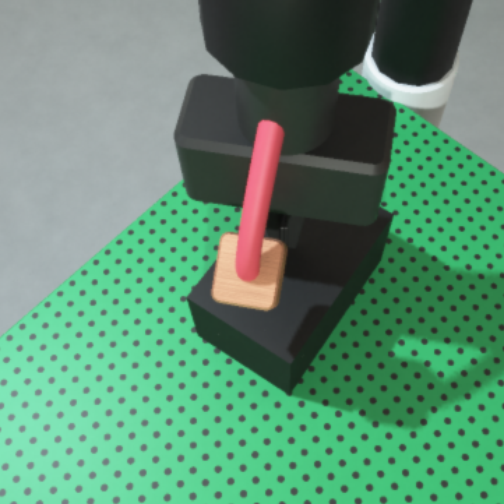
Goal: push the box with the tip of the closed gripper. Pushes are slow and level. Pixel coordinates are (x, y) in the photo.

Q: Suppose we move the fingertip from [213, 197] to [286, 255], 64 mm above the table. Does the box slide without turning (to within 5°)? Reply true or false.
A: true
